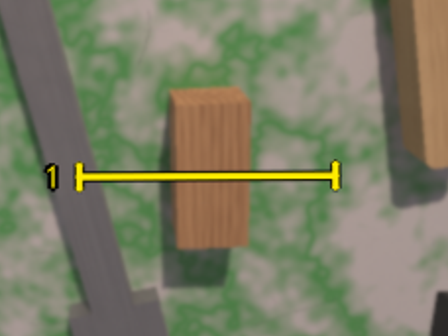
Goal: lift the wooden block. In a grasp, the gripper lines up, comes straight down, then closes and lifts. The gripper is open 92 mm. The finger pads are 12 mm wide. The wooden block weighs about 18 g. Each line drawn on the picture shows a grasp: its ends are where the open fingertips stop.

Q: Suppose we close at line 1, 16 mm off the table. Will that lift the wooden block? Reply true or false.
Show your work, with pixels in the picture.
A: Open fingertips: (79, 176) and (335, 175)
Way in: clear.
The fingers overlap it by 6 mm from their tips.
Width at the pads: 25 mm
Once gripped, the pads press on it head-on.
Weight: about 18 g
Center of mass: (208, 167), 2 mm horizontally from the middle of where it's gripped
The pads can hold that.
Answer: true
